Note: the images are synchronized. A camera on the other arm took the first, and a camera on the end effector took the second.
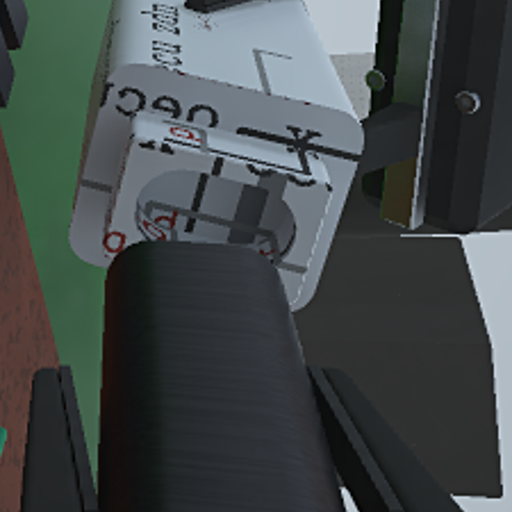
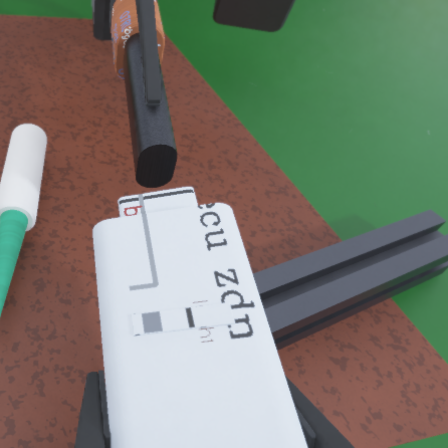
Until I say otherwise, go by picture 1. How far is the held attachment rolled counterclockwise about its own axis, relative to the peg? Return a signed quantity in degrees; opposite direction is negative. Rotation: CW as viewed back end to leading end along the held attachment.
11

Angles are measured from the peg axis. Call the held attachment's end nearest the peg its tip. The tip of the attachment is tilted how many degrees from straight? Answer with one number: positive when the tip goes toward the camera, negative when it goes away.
-2°

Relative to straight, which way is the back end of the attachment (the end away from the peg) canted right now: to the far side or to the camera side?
Camera side

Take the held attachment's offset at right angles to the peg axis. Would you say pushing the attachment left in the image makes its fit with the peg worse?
No

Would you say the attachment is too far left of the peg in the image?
No

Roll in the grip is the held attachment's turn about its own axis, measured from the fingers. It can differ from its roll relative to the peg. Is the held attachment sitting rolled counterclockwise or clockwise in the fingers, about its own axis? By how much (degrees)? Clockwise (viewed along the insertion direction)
11 degrees counterclockwise

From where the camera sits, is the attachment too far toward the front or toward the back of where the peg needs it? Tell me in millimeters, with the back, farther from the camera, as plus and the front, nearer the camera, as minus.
+3 mm

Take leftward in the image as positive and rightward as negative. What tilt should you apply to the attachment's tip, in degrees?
-2°

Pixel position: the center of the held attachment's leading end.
[214, 222]

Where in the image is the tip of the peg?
[193, 289]

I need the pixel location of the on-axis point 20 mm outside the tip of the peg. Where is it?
[184, 214]

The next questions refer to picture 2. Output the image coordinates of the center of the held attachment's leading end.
[158, 222]

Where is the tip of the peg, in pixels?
[155, 167]

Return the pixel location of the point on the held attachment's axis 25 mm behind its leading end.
[174, 305]

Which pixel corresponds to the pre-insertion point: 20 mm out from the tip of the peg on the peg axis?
[163, 219]

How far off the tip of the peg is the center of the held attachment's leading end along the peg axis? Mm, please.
24 mm

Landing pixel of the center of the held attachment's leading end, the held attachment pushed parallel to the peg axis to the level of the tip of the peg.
[148, 157]

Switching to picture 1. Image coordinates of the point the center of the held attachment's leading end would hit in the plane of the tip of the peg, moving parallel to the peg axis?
[230, 313]
